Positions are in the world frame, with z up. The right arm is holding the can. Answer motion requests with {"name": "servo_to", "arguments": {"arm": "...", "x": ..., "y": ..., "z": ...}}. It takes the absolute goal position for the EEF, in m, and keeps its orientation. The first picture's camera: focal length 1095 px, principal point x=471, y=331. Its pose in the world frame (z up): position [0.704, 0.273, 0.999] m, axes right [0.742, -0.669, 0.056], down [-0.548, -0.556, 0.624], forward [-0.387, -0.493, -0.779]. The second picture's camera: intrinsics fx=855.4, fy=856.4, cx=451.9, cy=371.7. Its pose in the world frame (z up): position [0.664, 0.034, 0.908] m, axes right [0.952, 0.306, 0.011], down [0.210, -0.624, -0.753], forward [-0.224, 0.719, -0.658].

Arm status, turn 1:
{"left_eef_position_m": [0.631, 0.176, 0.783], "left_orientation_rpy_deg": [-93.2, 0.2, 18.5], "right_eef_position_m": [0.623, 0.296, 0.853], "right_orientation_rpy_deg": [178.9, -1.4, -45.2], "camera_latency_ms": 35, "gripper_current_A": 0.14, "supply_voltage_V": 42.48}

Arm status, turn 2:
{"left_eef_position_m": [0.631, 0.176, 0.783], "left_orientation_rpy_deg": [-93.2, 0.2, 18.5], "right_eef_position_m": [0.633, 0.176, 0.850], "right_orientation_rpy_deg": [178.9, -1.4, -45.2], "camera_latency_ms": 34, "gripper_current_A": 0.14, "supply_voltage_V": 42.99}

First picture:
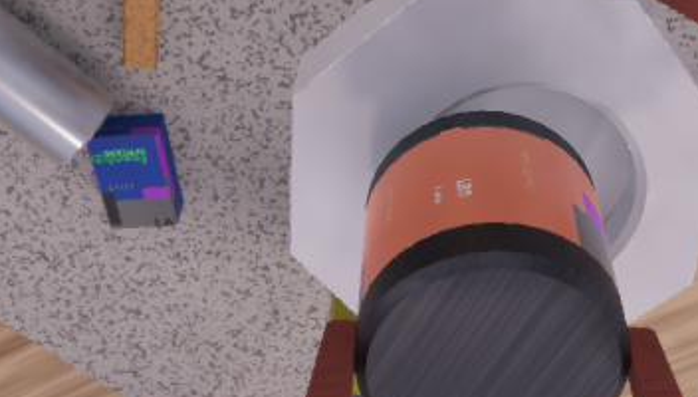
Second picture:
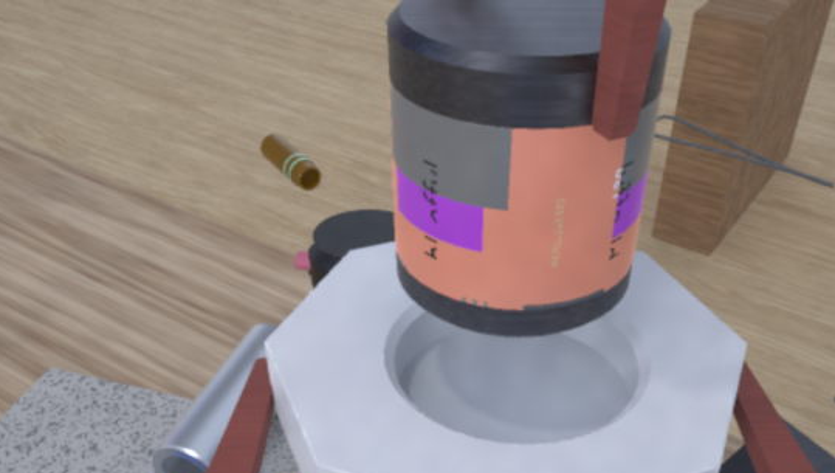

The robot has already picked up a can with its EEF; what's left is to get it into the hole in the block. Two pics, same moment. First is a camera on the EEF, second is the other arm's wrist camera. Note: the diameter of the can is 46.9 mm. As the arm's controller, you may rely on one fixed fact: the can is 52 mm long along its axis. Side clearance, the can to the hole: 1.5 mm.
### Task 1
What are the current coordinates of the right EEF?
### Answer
[0.633, 0.176, 0.850]
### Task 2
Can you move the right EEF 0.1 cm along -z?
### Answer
{"name": "servo_to", "arguments": {"arm": "right", "x": 0.633, "y": 0.176, "z": 0.849}}
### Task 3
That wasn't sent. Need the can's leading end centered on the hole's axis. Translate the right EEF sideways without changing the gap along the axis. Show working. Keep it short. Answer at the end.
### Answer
Now at [0.633, 0.176, 0.850]
Move by [0.004, -0.010, 0.000]
x: 0.633 + 0.004 = 0.637
y: 0.176 - 0.010 = 0.166
z: 0.850 + 0.000 = 0.850
=> {"name": "servo_to", "arguments": {"arm": "right", "x": 0.637, "y": 0.166, "z": 0.850}}
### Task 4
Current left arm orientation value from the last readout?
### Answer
[-93.2, 0.2, 18.5]
